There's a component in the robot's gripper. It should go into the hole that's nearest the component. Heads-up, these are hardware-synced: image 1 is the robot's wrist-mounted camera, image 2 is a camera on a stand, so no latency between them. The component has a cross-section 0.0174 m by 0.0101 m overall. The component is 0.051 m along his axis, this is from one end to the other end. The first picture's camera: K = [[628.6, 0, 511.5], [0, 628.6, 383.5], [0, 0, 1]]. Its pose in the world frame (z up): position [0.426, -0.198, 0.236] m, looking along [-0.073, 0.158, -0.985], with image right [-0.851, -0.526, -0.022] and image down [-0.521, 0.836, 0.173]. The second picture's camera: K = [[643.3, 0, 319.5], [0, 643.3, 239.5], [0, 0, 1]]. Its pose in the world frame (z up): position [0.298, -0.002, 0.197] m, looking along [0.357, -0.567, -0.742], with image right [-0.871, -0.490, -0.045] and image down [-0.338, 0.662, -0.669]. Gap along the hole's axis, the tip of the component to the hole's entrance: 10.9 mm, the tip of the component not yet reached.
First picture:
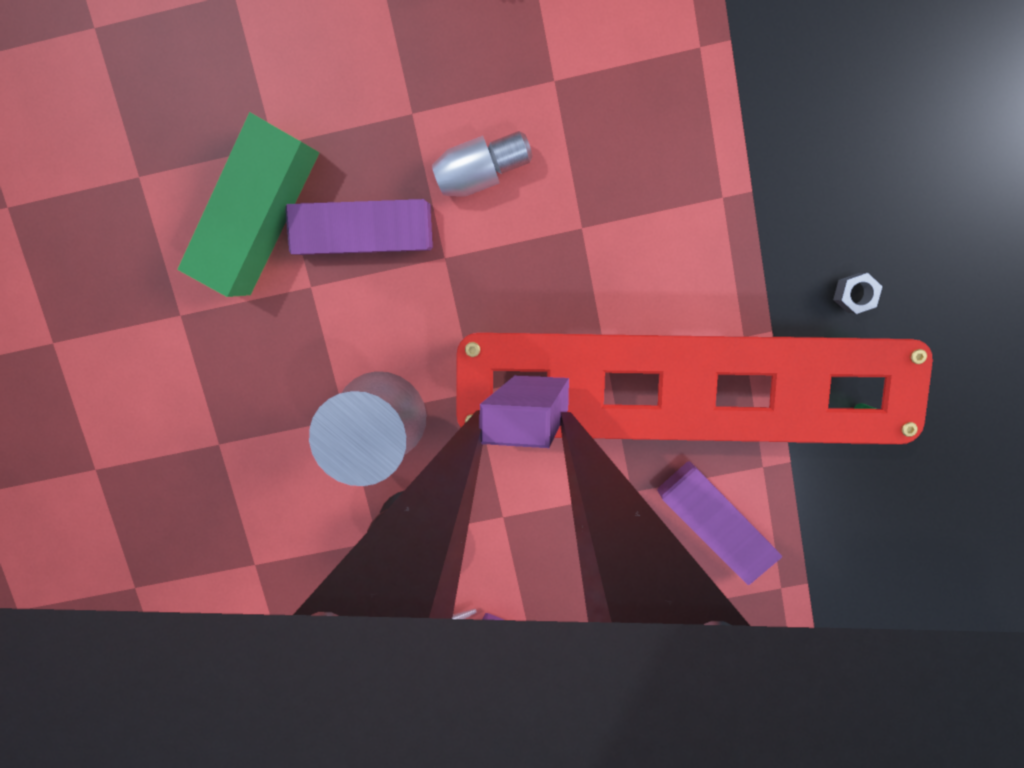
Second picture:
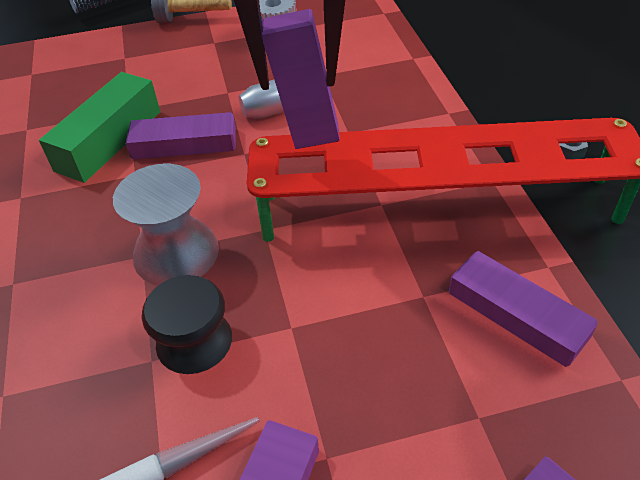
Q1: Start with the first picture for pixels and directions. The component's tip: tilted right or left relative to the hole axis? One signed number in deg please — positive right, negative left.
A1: 9
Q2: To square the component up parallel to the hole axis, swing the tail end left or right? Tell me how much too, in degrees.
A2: right, 9°
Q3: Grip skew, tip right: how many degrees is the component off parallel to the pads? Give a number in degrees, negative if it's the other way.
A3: 9
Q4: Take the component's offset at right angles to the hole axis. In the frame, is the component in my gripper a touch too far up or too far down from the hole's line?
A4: up
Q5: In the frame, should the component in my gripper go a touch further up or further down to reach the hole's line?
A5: down
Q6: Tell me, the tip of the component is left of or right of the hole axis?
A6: right
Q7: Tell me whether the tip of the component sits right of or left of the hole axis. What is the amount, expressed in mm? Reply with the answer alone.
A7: right, 7 mm
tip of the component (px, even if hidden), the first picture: [541, 391]
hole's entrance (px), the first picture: [520, 388]
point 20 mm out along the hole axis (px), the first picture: [519, 399]
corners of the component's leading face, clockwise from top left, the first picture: [518, 378], [566, 380], [565, 405], [517, 403]
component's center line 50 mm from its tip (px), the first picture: [514, 426]
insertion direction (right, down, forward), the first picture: [0.02, -0.17, 0.98]
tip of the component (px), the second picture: [317, 138]
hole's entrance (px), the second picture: [301, 162]
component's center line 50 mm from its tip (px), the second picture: [286, 22]
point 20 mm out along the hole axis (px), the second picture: [297, 122]
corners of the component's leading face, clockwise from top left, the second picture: [298, 135], [336, 128], [337, 141], [298, 148]
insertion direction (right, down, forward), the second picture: [0.04, 0.67, 0.74]
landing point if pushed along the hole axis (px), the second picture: [318, 160]
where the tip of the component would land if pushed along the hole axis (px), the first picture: [540, 385]
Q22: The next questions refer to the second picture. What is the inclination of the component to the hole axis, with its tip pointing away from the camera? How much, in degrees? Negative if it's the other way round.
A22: -1
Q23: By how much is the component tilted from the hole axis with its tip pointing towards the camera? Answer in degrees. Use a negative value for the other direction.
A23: 1
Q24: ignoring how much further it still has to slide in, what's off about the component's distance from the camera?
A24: it's too far
